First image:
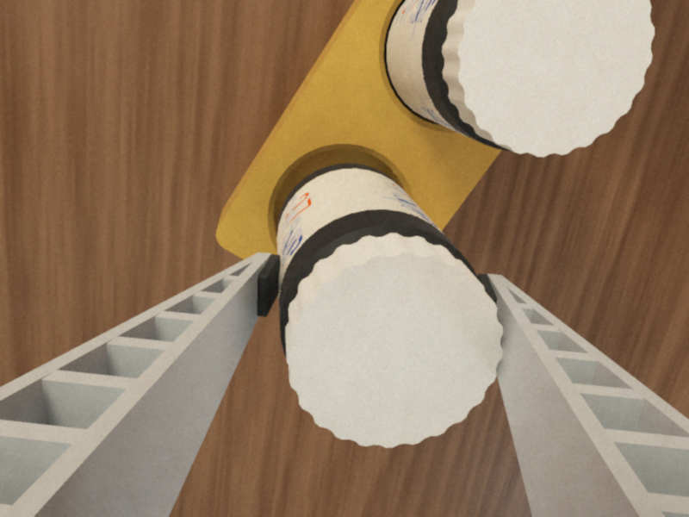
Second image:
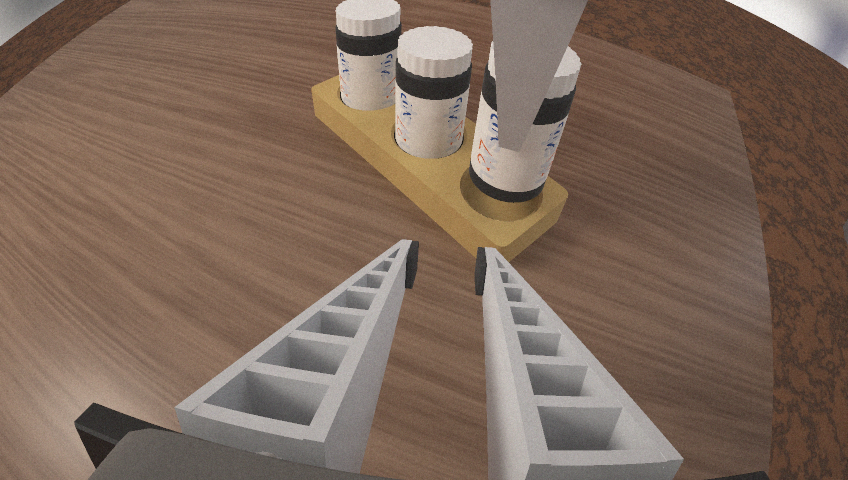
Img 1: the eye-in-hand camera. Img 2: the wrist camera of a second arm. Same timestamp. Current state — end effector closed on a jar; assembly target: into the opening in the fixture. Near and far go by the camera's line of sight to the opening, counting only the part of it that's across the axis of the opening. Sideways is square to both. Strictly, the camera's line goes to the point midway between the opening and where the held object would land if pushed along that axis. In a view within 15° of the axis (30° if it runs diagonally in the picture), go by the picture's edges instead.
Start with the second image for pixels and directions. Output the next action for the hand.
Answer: Move the jar 1 mm left. Then guide it straight in.
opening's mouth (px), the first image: [342, 218]
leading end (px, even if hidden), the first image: [346, 230]
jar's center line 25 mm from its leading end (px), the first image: [356, 255]
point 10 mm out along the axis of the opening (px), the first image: [345, 226]
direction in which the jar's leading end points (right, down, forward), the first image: [-0.12, -0.34, 0.93]
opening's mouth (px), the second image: [501, 188]
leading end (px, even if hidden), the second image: [506, 176]
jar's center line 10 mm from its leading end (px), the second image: [509, 163]
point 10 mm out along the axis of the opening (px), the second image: [504, 177]
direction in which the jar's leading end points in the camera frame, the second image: [-0.04, 0.59, 0.80]
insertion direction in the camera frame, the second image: [-0.04, 0.59, 0.80]
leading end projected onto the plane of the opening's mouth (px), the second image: [503, 188]
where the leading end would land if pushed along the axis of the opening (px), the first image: [342, 221]

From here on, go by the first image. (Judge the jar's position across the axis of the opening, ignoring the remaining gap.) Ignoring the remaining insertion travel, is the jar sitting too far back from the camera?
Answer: Yes.

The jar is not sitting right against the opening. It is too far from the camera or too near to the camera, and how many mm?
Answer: Too far from the camera, by 1 mm.
